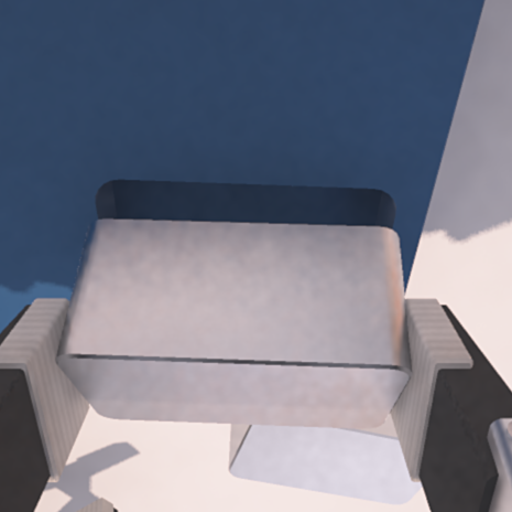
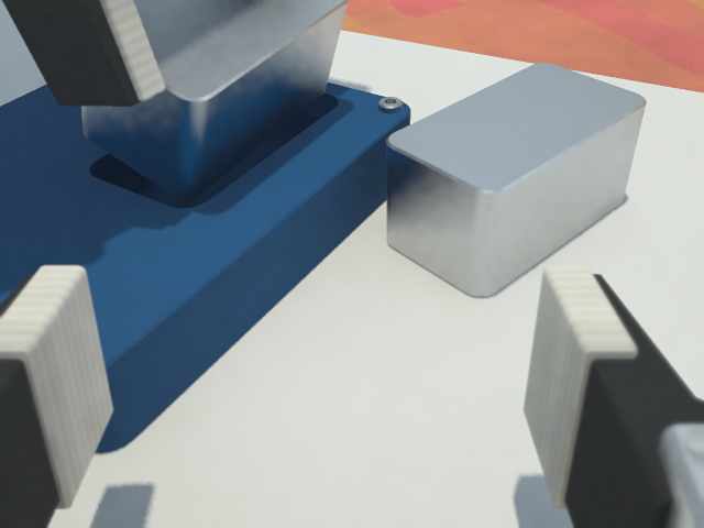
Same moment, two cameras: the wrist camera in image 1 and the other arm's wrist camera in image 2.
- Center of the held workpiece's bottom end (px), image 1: [244, 269]
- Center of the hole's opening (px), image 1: [245, 255]
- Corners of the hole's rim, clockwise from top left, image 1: [90, 178], [401, 189], [371, 319], [114, 311]
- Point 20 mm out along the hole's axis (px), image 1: [242, 318]
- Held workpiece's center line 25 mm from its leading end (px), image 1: [236, 383]
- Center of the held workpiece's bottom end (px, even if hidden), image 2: [213, 108]
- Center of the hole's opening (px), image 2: [221, 132]
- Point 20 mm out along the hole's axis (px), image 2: [208, 55]
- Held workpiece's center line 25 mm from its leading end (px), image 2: [223, 19]
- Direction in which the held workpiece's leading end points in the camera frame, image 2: [-0.23, 0.61, 0.76]
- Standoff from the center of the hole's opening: 0.006 m
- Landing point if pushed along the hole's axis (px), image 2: [217, 131]
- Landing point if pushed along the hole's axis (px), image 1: [245, 251]

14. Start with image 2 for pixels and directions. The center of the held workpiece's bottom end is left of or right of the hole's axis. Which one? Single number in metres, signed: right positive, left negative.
-0.001

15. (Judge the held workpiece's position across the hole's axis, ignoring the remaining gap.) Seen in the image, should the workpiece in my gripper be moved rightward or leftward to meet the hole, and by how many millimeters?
Rightward, 1 mm

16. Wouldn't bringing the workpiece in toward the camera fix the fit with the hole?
Yes

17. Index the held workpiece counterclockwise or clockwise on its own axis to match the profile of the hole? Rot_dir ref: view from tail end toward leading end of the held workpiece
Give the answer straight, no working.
Clockwise

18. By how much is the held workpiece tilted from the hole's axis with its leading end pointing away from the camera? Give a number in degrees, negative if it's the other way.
15

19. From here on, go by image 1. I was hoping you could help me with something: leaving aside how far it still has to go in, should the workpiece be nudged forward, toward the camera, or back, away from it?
back

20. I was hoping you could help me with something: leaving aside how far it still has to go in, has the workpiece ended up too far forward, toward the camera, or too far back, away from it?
forward
